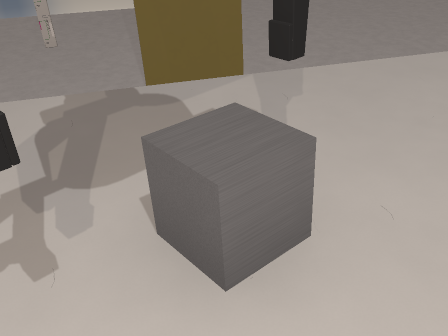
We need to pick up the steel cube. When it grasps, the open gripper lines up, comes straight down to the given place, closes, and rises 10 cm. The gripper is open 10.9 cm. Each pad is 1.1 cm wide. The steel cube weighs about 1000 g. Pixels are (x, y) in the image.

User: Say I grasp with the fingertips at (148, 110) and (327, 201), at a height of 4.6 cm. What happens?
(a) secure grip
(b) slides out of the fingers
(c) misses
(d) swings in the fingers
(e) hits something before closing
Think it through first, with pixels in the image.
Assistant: Way in: clear.
The fingers overlap it by 0.5 cm from their tips.
Width at the pads: 5.0 cm
Once gripped, the pads press on it head-on.
Weight: about 1000 g
Center of mass: (230, 189), 0.2 cm horizontally from the middle of where it's gripped
The pads can hold that.
Answer: a
